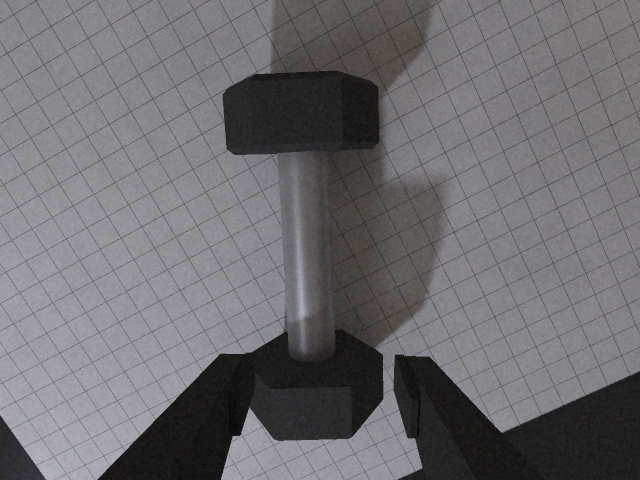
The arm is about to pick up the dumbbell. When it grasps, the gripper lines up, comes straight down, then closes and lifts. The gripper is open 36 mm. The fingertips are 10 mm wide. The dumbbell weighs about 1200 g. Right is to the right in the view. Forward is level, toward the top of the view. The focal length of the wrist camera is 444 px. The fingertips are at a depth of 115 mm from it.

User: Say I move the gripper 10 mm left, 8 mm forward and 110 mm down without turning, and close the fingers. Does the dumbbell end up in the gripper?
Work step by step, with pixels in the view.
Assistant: Open fingertips: (270, 252) and (342, 252)
Their height above the table: 26 mm
Way in: clear.
The fingers overlap it by 17 mm from their tips.
Width at the pads: 24 mm
Once gripped, the pads press on it head-on.
Weight: about 1200 g
Center of mass: (307, 256), 1 mm horizontally from the middle of where it's gripped
The pads can hold that.
Answer: Yes.

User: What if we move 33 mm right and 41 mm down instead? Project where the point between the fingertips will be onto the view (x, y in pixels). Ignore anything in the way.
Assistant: (420, 315)

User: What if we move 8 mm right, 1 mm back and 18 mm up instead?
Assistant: (359, 417)

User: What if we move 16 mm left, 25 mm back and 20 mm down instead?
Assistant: (274, 415)

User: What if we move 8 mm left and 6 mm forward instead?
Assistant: (293, 347)

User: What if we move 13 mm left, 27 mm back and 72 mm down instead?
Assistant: (295, 349)

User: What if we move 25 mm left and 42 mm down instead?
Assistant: (253, 314)
